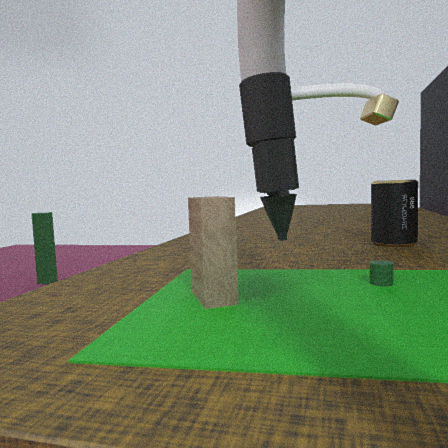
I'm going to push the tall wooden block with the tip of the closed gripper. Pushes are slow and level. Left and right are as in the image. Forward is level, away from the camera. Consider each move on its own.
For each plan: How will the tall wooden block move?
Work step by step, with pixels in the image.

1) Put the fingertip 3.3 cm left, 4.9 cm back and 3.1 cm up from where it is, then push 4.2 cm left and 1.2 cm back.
Center of mass: [211, 248]
Path: [255, 216] to [214, 219]
The push is 7.9 cm up, and the edge of the base is 1.6 cm past the center of mass.
Tipping takes table friction over about 0.2, and most tables have more.
Answer: It starts to tip over.

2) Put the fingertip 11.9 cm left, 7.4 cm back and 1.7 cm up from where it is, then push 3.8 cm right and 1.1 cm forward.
Center of mass: [211, 248]
Path: [169, 236] to [209, 233]
The push is 6.5 cm up, and the edge of the base is 1.6 cm past the center of mass.
Tipping takes table friction over about 0.2, and most tables have more.
Answer: It starts to tip over.
